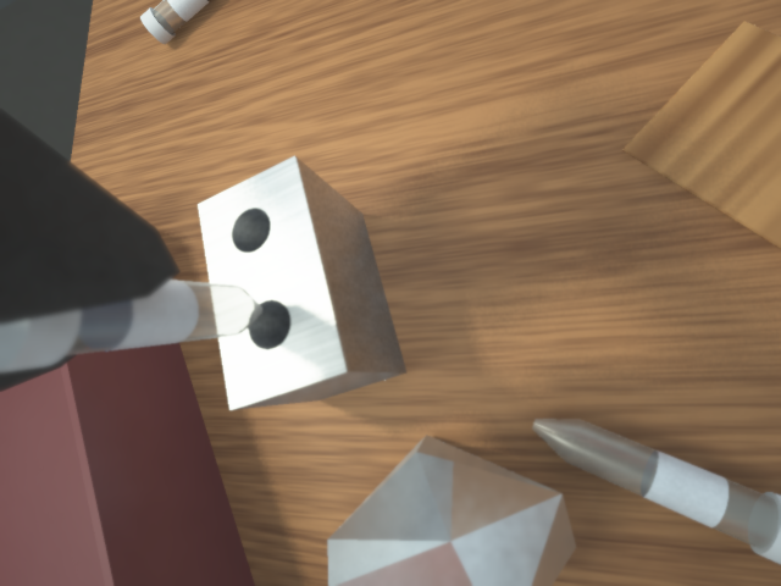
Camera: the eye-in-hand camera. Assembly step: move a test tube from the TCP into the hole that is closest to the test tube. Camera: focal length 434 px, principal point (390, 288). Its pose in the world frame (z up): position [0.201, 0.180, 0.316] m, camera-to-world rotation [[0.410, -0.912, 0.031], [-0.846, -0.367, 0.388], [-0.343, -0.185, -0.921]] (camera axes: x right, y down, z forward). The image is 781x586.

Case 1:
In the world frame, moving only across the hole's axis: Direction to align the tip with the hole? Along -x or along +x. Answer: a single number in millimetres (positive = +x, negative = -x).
-2
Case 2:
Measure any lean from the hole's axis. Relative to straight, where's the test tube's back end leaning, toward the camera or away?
It's leaning toward the camera.
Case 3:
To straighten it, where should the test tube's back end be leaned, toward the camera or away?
It should be leaned away from the camera.
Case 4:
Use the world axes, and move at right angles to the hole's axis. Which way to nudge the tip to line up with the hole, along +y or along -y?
-y
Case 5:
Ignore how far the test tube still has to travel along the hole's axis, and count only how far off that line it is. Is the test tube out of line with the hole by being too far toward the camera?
No
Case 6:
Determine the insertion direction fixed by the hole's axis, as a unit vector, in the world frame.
[0.00, 0.00, -1.00]
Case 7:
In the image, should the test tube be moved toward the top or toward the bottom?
Bottom
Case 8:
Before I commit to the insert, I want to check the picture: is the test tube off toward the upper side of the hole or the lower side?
It's off toward the upper side in the picture.
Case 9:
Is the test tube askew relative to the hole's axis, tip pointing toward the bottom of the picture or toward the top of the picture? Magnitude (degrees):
7.7° up
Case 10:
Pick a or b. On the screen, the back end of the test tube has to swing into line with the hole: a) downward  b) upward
b
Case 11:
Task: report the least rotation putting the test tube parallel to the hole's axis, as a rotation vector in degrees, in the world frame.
[-8, 6, 0]
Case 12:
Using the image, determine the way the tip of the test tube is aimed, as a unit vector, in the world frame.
[0.10, 0.14, -0.98]
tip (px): (257, 309)
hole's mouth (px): (269, 324)
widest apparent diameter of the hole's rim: 51 px
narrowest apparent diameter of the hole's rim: 42 px
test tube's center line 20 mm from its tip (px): (193, 311)
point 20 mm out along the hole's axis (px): (201, 312)
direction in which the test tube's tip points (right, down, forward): [0.26, 0.04, 0.97]
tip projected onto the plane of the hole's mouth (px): (262, 310)
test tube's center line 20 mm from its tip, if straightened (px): (186, 293)
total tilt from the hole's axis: 10.2°
